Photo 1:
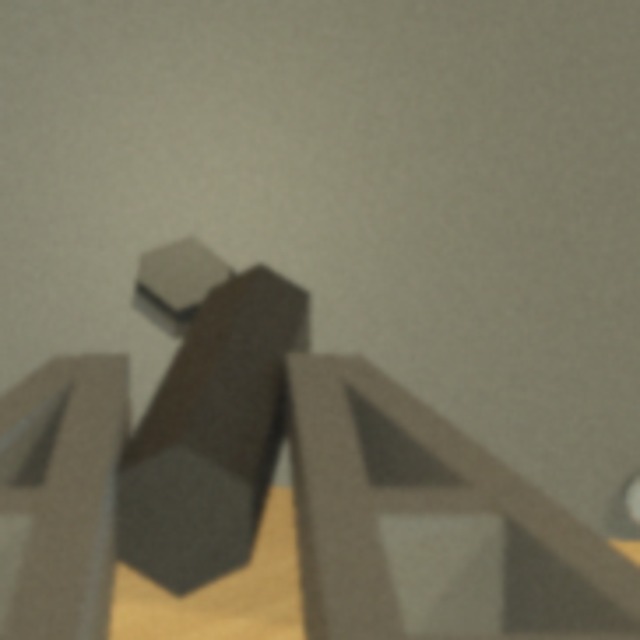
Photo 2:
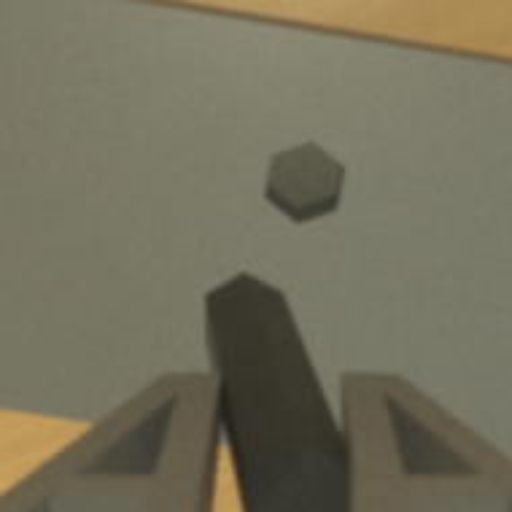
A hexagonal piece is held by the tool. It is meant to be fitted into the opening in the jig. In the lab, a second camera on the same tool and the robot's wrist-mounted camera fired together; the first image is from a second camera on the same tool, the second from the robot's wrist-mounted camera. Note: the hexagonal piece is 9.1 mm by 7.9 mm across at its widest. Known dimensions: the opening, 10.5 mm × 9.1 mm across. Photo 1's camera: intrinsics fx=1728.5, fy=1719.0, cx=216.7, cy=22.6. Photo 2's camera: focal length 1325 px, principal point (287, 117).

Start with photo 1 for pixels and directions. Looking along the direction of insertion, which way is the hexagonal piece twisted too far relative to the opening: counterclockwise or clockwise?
counterclockwise
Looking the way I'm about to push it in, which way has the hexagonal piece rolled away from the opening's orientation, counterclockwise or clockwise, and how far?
Counterclockwise, 10°.
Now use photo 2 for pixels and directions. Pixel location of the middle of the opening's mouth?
(304, 182)
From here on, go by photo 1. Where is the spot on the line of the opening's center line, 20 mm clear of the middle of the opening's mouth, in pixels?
(178, 363)
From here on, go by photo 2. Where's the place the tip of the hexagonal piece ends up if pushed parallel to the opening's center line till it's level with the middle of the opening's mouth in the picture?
(251, 240)
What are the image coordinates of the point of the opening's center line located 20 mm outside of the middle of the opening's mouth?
(307, 222)
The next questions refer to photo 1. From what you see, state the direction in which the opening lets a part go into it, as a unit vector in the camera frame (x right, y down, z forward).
[0.00, -0.16, 0.99]
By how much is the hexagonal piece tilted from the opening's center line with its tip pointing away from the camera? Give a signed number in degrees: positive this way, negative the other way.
+2
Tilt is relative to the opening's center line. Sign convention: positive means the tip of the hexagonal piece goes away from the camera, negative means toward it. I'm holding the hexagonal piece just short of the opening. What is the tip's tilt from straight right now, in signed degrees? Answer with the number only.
2
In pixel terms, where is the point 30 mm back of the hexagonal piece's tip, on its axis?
(202, 463)
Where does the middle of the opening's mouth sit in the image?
(183, 288)
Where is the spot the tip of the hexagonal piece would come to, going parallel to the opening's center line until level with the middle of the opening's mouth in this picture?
(252, 215)
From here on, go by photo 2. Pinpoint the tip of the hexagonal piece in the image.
(243, 314)
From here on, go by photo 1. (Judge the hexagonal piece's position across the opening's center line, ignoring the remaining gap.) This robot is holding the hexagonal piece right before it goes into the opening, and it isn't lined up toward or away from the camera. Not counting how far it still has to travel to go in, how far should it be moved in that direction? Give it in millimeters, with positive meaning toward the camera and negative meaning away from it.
-7 mm
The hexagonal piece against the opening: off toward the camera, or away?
toward the camera
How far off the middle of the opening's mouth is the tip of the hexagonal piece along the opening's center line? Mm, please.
30 mm
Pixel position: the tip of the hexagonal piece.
(259, 319)
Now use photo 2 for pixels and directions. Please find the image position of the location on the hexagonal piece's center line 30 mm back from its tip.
(284, 447)
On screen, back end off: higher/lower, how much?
Lower, 2°
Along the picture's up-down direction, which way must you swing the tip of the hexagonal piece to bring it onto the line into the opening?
Downward
